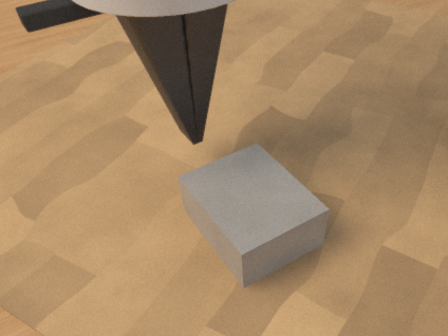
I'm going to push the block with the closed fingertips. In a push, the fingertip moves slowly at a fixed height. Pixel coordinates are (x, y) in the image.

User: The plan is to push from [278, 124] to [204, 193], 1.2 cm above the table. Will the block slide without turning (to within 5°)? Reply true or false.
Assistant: false
